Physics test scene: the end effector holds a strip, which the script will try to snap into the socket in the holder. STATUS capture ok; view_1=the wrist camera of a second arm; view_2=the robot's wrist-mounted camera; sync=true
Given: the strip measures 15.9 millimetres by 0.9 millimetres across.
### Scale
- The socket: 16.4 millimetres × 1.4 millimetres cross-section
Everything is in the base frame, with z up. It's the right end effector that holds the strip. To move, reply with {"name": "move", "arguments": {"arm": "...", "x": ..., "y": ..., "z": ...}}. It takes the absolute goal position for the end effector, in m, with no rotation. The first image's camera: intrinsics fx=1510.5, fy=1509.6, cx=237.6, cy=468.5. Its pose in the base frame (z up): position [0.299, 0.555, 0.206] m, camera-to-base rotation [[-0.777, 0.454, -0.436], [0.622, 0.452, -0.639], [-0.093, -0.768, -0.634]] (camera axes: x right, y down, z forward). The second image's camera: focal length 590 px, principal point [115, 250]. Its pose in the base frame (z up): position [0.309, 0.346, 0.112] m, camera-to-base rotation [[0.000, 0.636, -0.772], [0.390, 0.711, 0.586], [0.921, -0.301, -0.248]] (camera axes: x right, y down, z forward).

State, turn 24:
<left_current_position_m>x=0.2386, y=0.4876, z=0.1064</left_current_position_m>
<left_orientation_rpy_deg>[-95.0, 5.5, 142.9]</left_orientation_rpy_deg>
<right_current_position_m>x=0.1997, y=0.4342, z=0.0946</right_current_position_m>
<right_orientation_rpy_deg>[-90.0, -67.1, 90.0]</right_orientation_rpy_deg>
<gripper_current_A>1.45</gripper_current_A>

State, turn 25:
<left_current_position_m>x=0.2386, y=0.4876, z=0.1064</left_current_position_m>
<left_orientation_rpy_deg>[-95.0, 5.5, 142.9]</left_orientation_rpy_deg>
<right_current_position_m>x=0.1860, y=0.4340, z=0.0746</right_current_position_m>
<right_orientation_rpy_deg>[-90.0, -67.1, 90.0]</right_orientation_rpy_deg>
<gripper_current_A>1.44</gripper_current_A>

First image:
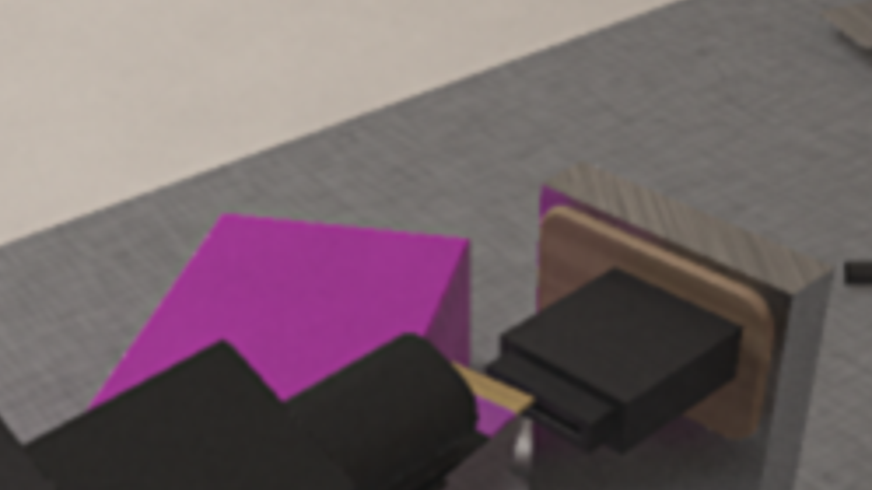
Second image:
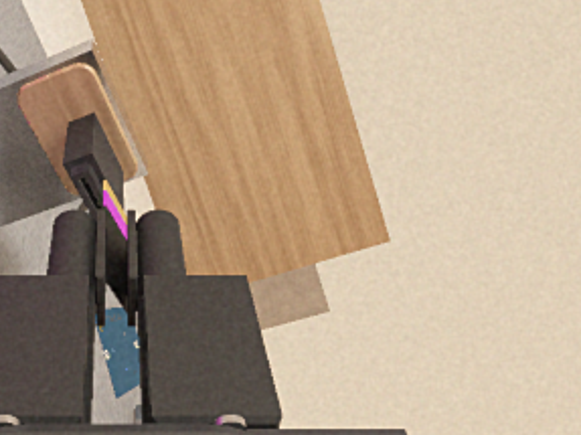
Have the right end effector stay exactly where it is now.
{"name": "move", "arguments": {"arm": "right", "x": 0.1860, "y": 0.4340, "z": 0.0746}}
